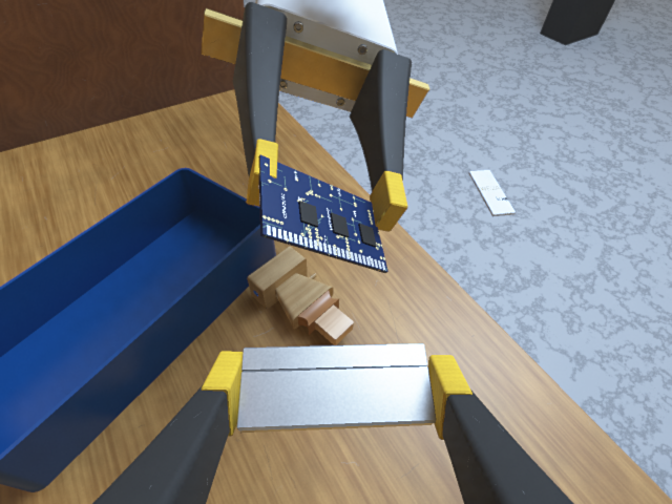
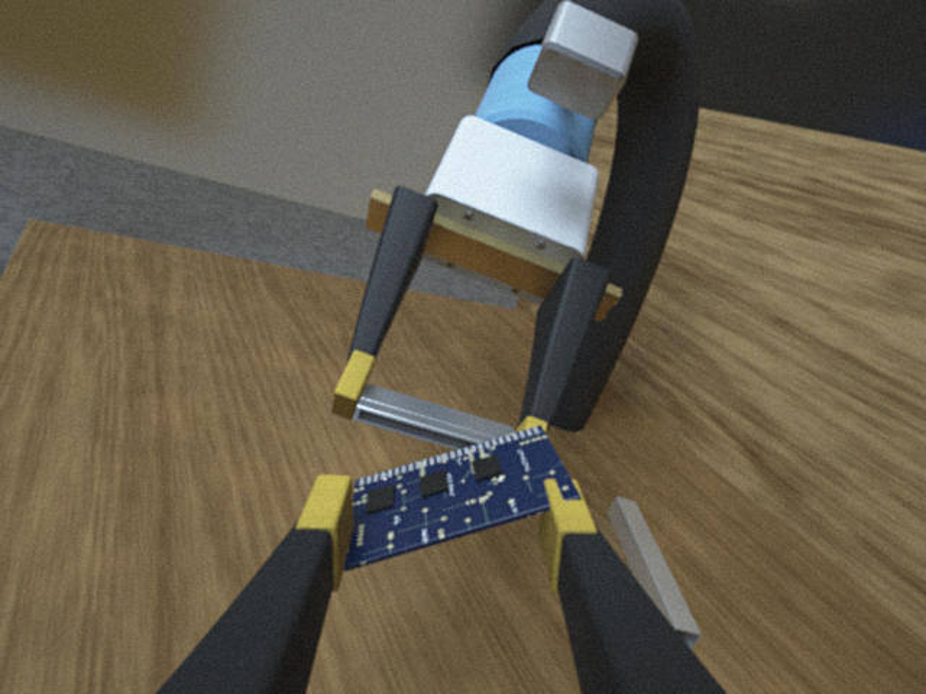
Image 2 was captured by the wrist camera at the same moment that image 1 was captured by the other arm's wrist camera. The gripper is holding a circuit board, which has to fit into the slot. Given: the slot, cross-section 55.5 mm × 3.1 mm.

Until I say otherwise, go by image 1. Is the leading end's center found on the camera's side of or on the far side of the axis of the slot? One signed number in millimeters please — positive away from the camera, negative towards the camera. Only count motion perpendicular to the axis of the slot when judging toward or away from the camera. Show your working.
Image 1: leading end at (331, 256), slot at (334, 348)
Image 2: leading end at (449, 454), slot at (438, 437)
Let g be the gap along the axis, d the offset away from image 1's camera, and s the offset to the right in image 1
s ≈ 0.3 mm
In image 1 it looks 31.0 mm out along the axis: 0.95 g - 0.31 d = 31.0
In image 2 it looks 4.6 mm out along the axis: 0.41 g + 0.85 d - 0.34 s = 4.6
Solving: g = 29.8 mm, d = -8.8 mm
So: -8.8
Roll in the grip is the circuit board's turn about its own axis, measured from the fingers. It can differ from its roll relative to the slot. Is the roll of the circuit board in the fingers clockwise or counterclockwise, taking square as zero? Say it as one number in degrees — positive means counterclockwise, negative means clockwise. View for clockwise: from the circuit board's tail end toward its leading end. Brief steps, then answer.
Across its leading end, its midline runs from (263, 236) to (385, 272)
Square in the fingers, that would run from (255, 249) to (397, 262)
So it's rolled about 17° counterclockwise
So: 17
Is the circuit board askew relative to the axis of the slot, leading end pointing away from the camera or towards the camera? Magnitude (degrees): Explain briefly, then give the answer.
Leading end at (331, 256)
30 mm back along its center line: (321, 191)
If it were straight, that would be at (328, 189)
The difference has a component of 1.2 px away from the camera
At about 1.69 px/mm, that's 1.2 / 1.69 = 0.7 mm
Its tail end leans asin(0.7 / 30) = 1° that way, so its leading end points towards the camera
So: 1° towards
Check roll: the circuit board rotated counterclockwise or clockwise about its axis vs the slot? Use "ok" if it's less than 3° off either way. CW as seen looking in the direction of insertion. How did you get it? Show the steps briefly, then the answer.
Across its leading end, its midline runs from (263, 236) to (385, 272)
Matched to the slot, that would run from (254, 262) to (404, 250)
So it's rolled about 34° counterclockwise
So: Counterclockwise
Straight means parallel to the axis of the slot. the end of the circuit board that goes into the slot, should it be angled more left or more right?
left
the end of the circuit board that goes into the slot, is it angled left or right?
right
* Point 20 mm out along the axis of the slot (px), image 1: (332, 292)
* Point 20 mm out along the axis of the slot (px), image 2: (438, 465)
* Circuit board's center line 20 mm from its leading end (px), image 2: (456, 494)
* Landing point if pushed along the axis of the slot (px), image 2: (447, 414)
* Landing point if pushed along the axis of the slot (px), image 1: (335, 339)
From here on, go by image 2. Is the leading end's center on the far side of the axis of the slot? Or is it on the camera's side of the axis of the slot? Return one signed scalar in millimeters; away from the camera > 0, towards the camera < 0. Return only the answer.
-8.2
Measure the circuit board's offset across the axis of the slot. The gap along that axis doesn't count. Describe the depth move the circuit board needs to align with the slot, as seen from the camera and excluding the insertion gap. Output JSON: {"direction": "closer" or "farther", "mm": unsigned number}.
{"direction": "farther", "mm": 8.2}
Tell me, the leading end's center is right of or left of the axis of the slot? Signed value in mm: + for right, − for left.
3.2
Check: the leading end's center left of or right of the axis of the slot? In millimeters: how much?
3.2 mm right
